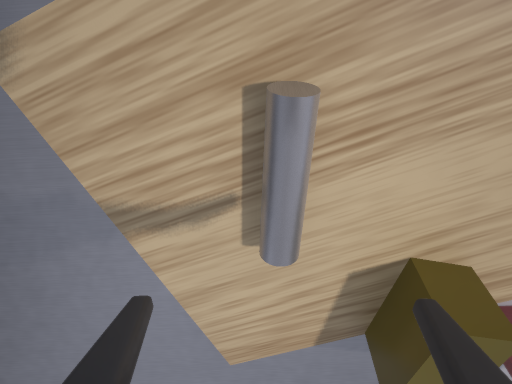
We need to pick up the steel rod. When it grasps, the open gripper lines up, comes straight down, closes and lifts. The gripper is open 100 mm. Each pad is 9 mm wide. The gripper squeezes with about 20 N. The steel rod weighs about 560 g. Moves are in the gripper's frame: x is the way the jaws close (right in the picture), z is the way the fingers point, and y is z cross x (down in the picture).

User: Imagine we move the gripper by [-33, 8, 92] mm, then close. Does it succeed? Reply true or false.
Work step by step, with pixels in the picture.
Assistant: Open fingertips: [138, 189] and [301, 190]
Their height above the table: 17 mm
Way in: a finger hits the steel rod at [302, 193].
Answer: false

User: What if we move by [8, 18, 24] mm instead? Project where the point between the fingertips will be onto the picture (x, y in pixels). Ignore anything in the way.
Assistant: [294, 286]

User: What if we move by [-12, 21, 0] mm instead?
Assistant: [252, 336]

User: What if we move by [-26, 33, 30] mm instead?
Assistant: [225, 296]

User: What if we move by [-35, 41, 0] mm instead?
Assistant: [200, 362]

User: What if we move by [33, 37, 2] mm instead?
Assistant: [353, 354]

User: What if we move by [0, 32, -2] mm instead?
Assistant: [279, 356]

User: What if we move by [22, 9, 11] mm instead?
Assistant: [332, 298]

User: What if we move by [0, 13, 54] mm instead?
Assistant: [276, 236]
